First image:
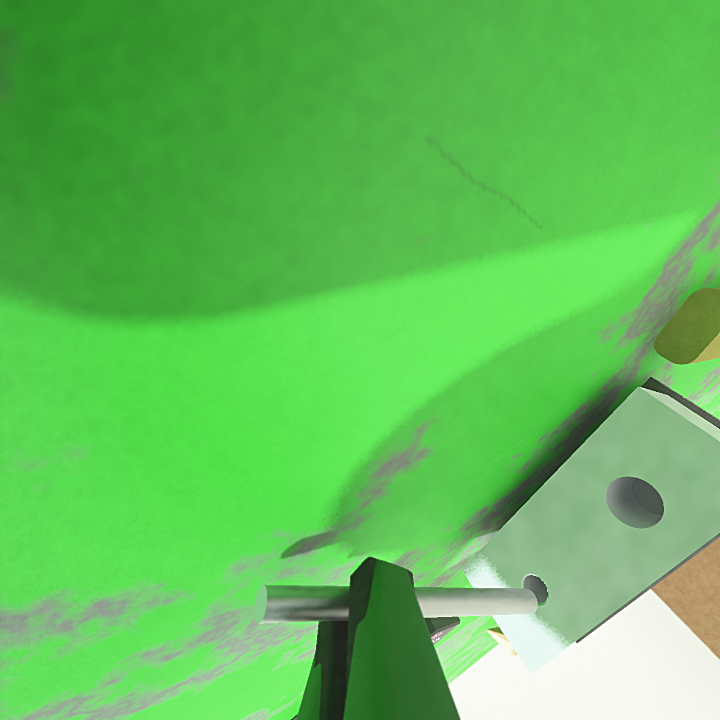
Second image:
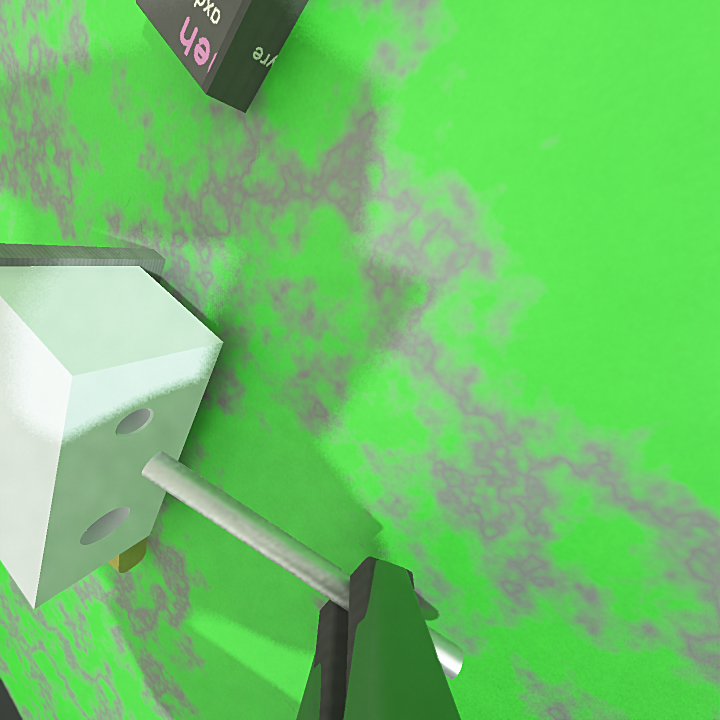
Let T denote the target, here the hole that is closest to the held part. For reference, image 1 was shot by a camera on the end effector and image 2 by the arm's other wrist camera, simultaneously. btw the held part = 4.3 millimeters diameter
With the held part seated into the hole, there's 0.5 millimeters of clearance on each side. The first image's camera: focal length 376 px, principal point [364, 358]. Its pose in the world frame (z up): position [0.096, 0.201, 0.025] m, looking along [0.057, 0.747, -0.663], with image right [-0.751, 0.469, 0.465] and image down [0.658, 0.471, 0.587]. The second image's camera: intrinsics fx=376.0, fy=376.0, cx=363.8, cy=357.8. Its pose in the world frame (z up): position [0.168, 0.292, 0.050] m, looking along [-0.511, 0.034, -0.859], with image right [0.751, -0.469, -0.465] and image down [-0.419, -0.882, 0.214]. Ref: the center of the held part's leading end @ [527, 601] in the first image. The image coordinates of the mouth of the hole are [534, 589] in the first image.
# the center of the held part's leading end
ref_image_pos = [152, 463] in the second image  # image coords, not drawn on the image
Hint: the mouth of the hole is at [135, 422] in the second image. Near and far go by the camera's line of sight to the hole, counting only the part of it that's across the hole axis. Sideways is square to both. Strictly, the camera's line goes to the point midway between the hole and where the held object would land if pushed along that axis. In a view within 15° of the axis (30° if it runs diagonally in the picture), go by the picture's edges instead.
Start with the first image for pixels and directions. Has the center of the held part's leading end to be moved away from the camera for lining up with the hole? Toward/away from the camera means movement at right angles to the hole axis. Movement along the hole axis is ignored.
yes
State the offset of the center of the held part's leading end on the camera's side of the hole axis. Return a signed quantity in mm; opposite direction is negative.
1.7
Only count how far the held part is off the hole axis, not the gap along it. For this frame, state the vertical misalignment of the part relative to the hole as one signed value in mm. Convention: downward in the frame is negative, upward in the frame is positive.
-1.1 mm
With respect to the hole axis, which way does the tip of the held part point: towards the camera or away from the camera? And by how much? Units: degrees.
towards, 1°
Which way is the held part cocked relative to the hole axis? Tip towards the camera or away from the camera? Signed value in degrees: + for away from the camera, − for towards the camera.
-1
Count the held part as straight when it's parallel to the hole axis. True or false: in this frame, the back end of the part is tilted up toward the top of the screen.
True
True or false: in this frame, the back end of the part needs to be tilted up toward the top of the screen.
False
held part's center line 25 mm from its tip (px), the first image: [432, 601]
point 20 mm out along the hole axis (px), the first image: [483, 618]
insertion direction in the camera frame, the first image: [0.75, 0.13, 0.64]
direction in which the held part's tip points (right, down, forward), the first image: [0.84, 0.29, 0.46]
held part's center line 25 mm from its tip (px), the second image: [288, 552]
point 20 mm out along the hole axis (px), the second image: [216, 511]
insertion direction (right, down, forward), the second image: [-0.75, -0.61, 0.26]
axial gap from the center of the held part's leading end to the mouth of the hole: 7.2 mm
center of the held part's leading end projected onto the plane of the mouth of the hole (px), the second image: [125, 432]
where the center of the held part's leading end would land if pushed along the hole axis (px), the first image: [543, 591]
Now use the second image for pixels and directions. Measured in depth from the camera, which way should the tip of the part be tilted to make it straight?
Away from the camera
